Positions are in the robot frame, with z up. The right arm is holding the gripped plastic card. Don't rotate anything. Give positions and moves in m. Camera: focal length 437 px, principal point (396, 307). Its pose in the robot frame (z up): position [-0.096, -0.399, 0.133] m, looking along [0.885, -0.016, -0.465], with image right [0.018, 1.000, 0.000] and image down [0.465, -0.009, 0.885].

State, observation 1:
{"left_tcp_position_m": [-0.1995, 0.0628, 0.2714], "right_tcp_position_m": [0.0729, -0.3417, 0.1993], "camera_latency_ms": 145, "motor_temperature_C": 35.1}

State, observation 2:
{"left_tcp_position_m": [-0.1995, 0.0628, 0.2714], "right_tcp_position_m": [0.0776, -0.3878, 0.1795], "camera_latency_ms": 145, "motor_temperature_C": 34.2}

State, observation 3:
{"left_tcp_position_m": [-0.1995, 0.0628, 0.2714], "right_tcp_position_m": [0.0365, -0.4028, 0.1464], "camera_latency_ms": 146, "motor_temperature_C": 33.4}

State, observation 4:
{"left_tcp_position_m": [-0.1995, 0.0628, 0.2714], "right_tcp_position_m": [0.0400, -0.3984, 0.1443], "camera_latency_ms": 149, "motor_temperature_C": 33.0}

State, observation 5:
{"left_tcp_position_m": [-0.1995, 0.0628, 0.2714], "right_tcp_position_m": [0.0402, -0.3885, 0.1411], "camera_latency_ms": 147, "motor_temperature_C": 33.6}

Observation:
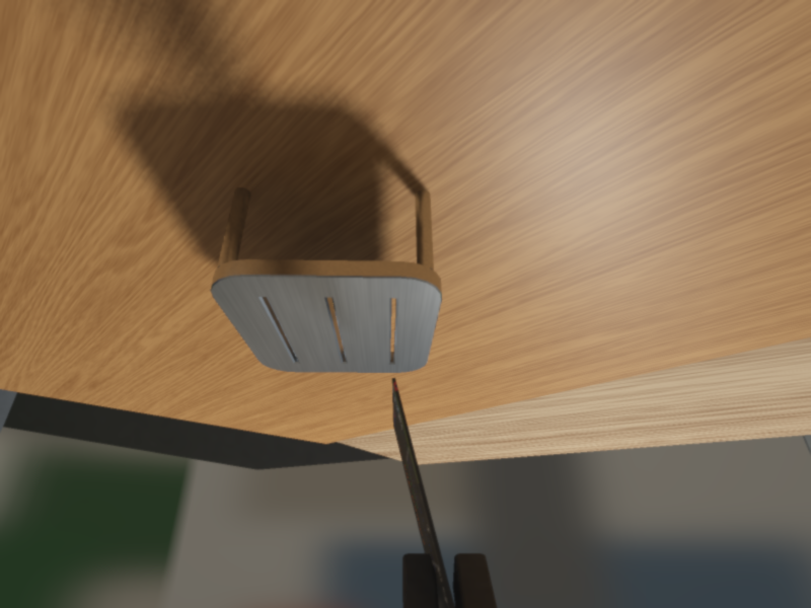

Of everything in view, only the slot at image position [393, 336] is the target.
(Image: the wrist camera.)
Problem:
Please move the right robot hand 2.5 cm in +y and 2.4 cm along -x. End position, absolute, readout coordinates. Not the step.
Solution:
[0.0162, -0.3635, 0.1411]
